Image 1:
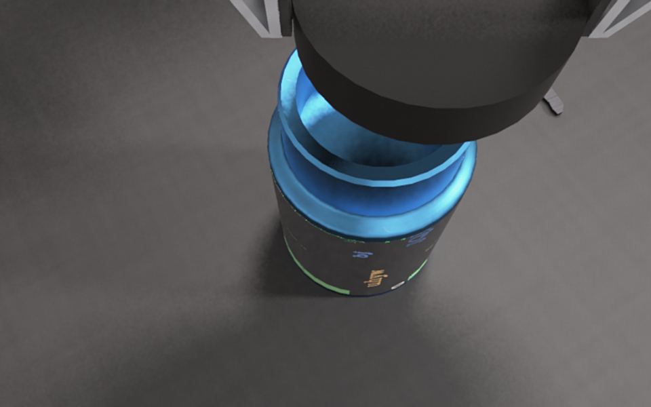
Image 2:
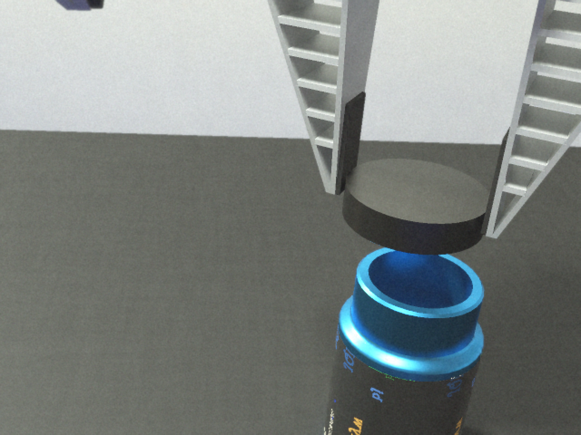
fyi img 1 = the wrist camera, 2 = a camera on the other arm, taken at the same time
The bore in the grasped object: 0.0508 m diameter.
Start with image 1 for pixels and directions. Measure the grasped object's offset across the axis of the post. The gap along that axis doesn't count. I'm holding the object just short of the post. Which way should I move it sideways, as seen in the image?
Left.

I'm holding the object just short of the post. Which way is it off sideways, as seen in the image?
Right.
